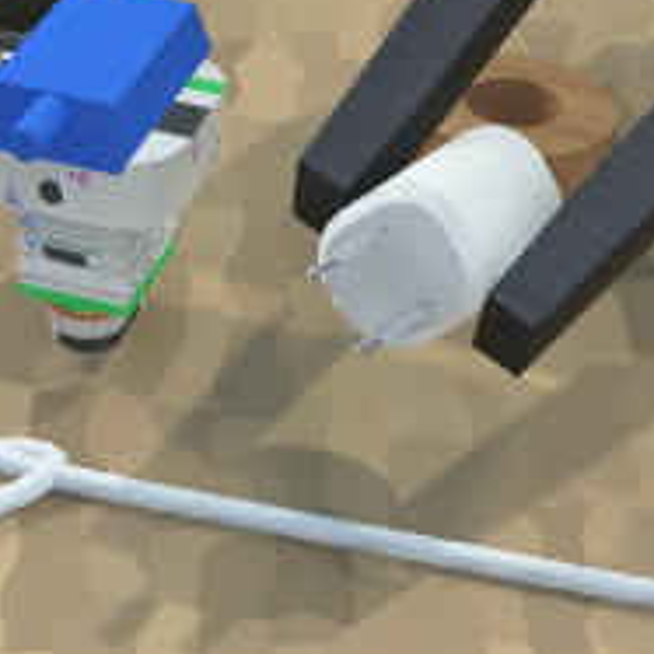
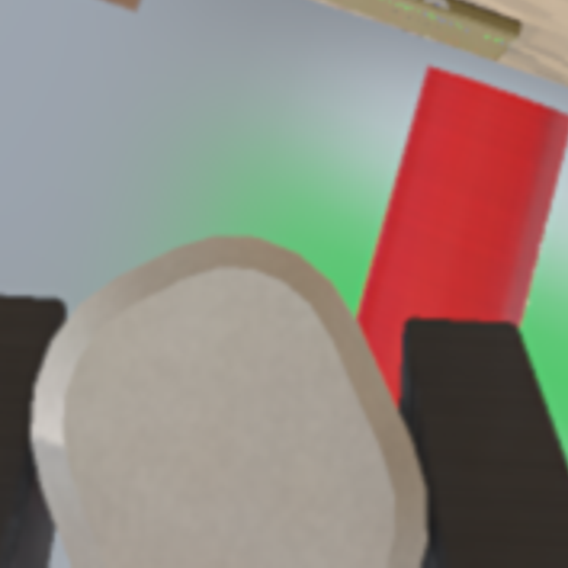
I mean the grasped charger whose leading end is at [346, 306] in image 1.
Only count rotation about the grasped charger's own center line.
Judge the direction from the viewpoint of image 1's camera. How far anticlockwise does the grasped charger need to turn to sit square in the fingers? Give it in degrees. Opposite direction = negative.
28
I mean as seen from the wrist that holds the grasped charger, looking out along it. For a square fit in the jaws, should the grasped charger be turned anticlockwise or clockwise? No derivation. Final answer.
Clockwise
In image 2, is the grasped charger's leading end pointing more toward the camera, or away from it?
Away
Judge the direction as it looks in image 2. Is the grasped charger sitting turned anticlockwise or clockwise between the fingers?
Anticlockwise
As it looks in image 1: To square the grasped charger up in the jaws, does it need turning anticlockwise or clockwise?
Anticlockwise
